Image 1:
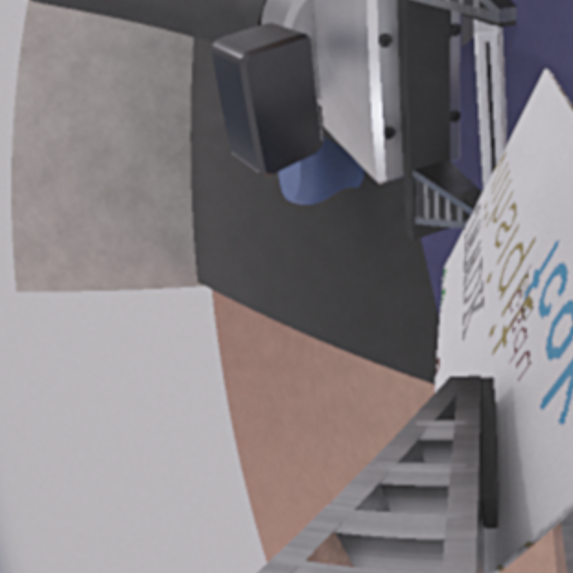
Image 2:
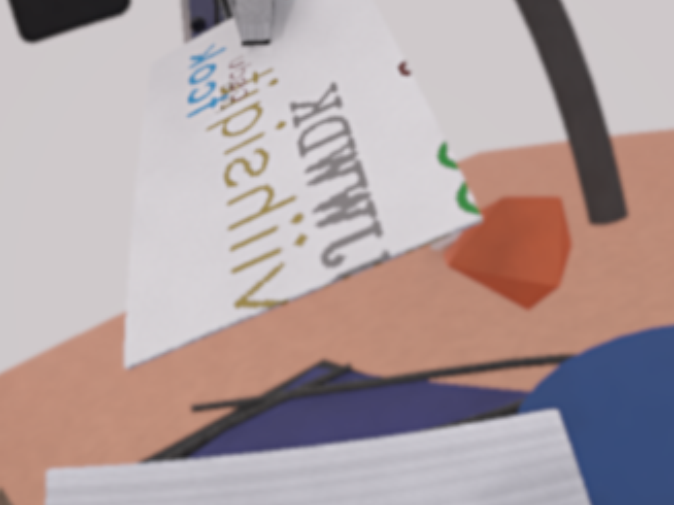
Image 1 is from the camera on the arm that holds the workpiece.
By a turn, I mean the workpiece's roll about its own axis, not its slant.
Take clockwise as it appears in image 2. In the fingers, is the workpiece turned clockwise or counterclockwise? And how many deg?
Counterclockwise, 28°
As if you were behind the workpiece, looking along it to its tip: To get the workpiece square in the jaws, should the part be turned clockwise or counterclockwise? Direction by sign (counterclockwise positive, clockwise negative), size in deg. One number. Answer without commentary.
28
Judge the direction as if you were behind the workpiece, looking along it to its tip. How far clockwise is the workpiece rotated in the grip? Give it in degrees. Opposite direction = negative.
28
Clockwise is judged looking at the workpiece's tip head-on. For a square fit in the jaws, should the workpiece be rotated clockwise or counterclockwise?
Clockwise
